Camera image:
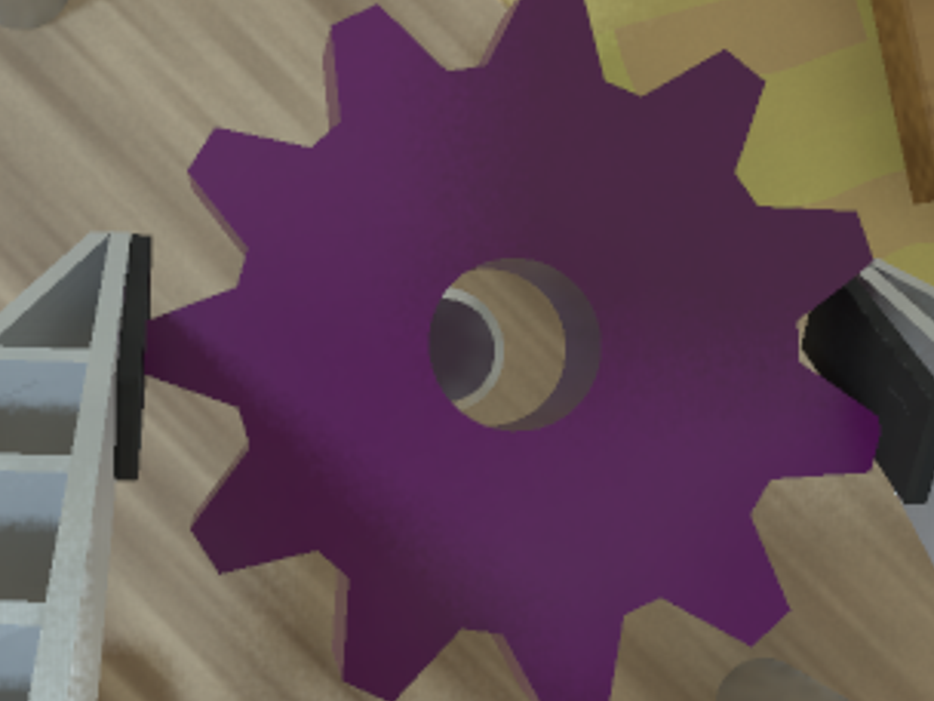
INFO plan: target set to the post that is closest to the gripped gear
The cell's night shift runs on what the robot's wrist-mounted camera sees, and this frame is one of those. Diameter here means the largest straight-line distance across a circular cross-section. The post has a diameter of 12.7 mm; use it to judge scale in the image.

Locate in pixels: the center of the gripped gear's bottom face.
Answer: x=487, y=346
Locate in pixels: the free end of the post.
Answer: x=443, y=350
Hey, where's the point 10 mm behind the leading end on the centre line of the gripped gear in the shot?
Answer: x=508, y=344
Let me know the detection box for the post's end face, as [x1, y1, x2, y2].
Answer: [392, 298, 494, 401]
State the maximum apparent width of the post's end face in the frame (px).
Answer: 104 px
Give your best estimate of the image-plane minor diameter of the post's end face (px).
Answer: 102 px
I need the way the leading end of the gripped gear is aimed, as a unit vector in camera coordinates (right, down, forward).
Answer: [0.00, 0.10, 0.99]
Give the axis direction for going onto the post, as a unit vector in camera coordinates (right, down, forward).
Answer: [-0.03, 0.06, 1.00]
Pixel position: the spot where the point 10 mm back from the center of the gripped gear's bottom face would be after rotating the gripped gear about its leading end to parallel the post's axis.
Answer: x=513, y=349
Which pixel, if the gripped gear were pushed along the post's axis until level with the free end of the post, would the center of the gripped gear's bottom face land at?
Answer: x=436, y=340
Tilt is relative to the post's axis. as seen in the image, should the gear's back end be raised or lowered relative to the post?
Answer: it should be lowered.
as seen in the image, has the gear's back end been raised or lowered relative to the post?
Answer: it's been raised.
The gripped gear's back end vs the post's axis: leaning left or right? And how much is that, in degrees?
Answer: left, 2°
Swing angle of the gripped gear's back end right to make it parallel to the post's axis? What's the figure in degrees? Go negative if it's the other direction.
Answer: 2
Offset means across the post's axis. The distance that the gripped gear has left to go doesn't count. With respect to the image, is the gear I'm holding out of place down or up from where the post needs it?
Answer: up
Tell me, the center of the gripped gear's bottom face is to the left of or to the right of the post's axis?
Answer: left
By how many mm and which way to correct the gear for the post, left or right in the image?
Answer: 0.7 mm right
